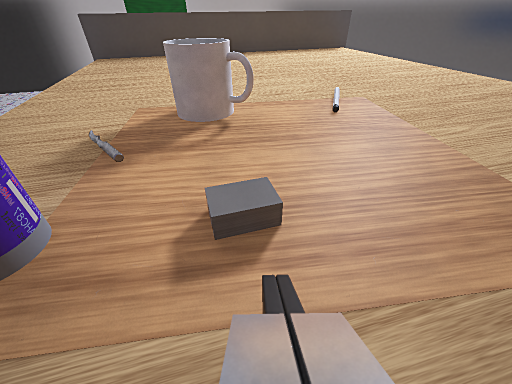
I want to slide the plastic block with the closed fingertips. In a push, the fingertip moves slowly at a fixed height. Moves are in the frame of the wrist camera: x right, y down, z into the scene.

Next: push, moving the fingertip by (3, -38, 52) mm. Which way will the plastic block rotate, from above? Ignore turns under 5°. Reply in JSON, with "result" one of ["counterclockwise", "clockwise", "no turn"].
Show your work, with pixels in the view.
The push goes from (275, 292) to (273, 212).
In the view, it goes mostly up.
The center of mass is at (242, 206).
The push's line passes right of the center of mass.
Pushing up, right of the center of mass, turns it counterclockwise.
Answer: {"result": "counterclockwise"}

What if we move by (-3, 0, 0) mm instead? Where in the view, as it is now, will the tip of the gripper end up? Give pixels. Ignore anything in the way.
(269, 292)

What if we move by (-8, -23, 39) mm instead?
(259, 236)

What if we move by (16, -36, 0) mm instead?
(304, 225)
